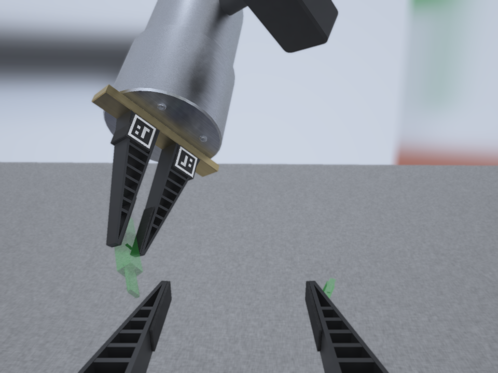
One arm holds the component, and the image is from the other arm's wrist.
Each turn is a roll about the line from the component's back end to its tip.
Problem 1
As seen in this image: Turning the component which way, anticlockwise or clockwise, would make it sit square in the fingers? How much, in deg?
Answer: anticlockwise, 16°
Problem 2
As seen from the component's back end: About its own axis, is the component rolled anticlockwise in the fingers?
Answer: yes
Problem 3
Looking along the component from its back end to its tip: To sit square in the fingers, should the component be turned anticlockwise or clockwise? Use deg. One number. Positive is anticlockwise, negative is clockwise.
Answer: -16
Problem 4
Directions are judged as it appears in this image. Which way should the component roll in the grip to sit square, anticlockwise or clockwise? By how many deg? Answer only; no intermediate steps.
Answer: anticlockwise, 16°
